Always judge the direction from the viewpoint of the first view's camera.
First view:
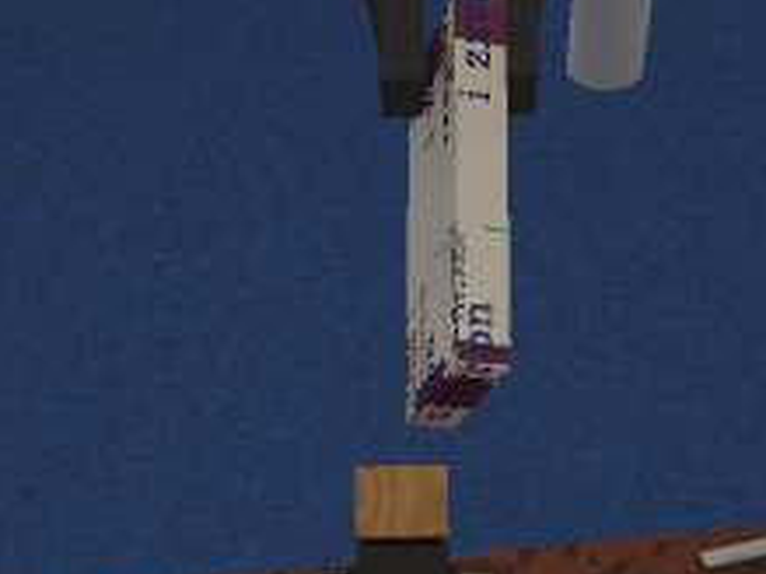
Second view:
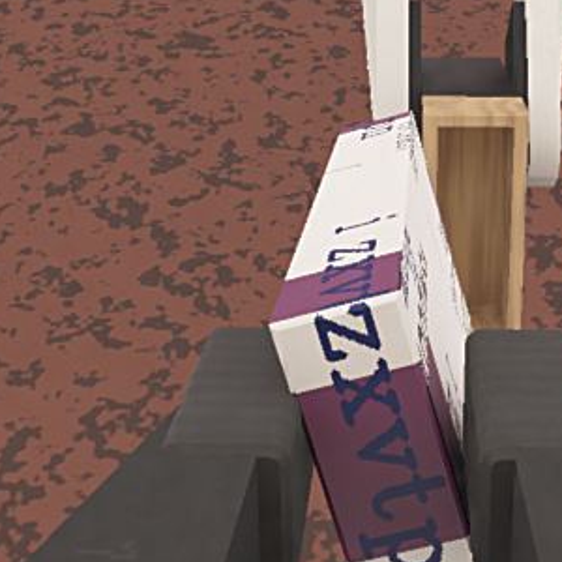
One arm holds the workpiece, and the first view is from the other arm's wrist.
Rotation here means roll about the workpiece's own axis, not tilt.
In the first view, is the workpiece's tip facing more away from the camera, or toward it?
toward
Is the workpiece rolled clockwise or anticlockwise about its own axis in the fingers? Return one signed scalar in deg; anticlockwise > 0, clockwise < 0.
-16.0
